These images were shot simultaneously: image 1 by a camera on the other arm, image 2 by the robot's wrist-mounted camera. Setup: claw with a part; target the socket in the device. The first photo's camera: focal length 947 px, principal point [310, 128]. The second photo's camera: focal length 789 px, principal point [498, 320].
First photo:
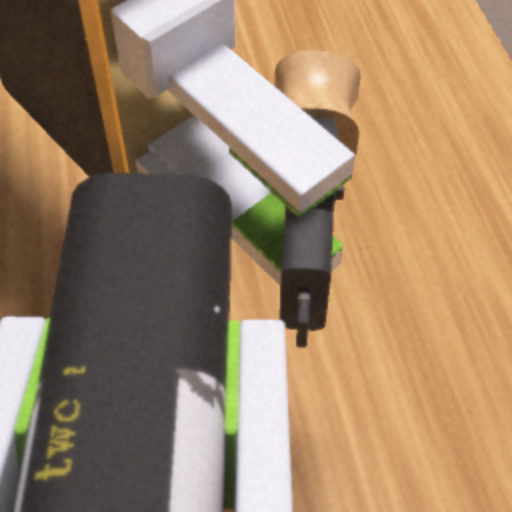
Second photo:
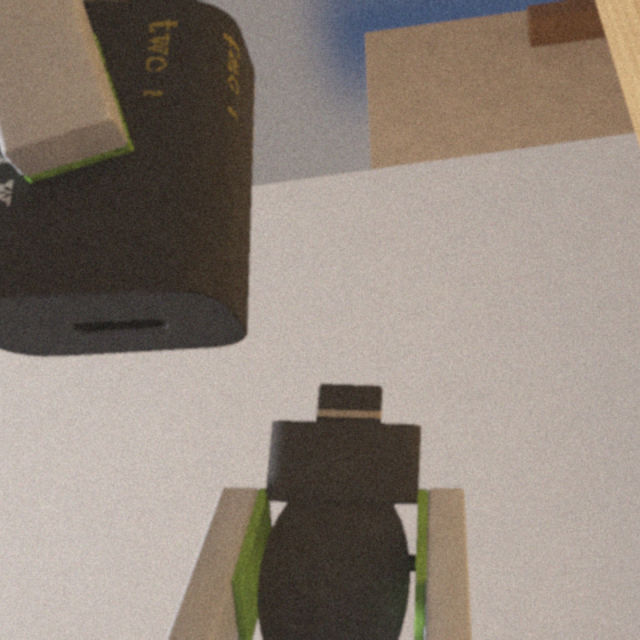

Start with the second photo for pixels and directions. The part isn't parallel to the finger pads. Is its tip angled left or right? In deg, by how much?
1 deg right
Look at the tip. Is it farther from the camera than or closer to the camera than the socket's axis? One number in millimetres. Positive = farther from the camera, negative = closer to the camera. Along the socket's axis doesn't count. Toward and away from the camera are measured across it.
15.1
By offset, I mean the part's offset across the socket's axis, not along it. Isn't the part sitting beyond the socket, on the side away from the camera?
Yes
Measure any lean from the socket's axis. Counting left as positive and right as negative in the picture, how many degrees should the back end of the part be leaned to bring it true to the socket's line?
-4°
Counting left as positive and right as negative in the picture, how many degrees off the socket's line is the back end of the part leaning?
4°
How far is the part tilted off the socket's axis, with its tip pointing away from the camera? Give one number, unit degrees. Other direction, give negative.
-5
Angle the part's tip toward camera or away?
away
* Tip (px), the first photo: [302, 335]
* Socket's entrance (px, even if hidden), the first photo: [155, 255]
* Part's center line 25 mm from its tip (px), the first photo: [309, 204]
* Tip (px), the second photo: [351, 385]
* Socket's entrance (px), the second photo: [120, 326]
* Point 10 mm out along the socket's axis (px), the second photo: [113, 405]
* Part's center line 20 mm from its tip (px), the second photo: [341, 523]
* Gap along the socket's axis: 3.0 mm
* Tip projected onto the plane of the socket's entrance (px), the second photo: [350, 366]
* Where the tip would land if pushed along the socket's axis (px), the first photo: [302, 352]
